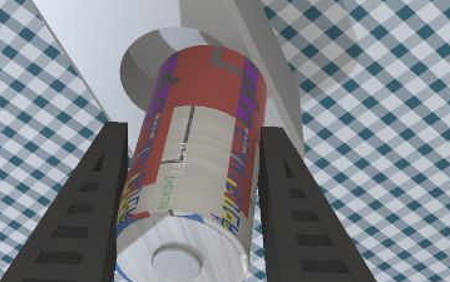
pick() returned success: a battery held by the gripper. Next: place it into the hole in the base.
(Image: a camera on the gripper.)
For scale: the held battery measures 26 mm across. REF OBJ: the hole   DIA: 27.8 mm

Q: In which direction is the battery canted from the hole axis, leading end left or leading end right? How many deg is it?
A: right, 5 deg
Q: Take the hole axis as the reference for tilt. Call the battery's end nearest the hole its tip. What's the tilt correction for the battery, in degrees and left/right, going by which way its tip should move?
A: 5° left
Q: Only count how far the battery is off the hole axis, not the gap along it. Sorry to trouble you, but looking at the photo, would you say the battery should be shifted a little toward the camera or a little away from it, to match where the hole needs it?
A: toward
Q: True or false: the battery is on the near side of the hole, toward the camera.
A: False
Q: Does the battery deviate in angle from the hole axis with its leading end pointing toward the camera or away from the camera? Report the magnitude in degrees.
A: toward, 1 deg
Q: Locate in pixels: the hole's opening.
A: (178, 76)
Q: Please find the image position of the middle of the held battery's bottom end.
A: (211, 89)
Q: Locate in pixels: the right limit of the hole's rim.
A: (237, 81)
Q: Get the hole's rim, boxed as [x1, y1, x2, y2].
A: [120, 26, 238, 121]
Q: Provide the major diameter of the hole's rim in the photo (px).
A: 118 px
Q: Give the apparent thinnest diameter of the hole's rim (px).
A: 94 px
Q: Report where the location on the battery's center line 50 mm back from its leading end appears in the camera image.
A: (177, 260)
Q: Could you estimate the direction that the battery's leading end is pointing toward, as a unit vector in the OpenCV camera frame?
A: [0.16, -0.62, 0.77]
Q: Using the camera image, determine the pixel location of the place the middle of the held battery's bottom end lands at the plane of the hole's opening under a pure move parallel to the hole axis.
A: (211, 82)
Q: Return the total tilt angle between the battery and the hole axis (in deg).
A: 5 deg
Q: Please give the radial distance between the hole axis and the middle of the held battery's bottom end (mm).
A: 8 mm
